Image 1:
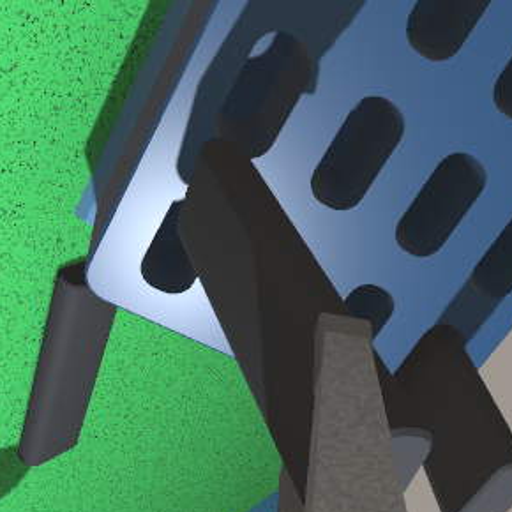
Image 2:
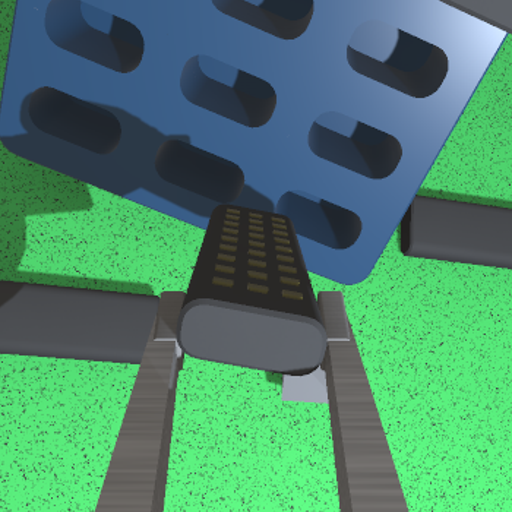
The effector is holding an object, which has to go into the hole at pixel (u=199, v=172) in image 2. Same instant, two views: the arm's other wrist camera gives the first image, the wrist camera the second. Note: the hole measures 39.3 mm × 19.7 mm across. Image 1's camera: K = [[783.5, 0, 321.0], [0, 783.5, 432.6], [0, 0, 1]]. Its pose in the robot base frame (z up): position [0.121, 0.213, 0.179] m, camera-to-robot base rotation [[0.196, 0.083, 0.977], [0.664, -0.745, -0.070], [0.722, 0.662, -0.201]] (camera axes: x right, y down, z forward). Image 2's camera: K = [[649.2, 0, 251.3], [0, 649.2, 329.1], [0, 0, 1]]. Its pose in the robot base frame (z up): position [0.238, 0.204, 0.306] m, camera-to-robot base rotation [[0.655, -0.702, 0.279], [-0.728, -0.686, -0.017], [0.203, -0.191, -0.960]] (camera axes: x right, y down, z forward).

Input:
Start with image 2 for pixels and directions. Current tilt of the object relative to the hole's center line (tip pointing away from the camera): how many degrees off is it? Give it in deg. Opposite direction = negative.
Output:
15
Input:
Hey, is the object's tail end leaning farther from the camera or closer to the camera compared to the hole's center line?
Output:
closer
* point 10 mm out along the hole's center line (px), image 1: (266, 106)
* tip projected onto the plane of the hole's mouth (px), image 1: (207, 168)
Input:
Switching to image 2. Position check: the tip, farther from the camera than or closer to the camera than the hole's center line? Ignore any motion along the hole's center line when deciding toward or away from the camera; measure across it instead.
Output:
farther
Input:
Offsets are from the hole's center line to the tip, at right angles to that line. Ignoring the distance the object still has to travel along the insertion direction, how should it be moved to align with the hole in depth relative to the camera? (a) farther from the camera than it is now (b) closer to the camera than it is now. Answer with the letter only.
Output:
b
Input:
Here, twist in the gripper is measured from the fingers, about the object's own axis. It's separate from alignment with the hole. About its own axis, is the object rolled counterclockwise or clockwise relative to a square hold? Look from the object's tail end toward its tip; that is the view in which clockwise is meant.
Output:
clockwise
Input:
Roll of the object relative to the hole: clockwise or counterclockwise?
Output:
counterclockwise
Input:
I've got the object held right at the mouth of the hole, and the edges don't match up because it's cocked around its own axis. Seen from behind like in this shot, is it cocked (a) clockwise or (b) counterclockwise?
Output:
b
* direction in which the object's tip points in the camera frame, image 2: [0.00, -0.35, 0.94]
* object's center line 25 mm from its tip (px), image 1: (232, 233)
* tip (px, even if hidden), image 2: (251, 226)
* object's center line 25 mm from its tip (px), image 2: (251, 240)
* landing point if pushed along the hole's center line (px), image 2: (256, 206)
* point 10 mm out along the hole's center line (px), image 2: (195, 180)
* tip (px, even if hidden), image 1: (209, 191)
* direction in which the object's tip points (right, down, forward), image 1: [-0.35, -0.68, 0.65]
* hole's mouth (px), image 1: (263, 97)
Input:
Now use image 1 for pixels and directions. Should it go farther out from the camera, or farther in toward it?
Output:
Farther in toward the camera, 18.3 mm.
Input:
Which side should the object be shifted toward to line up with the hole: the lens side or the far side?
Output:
the lens side
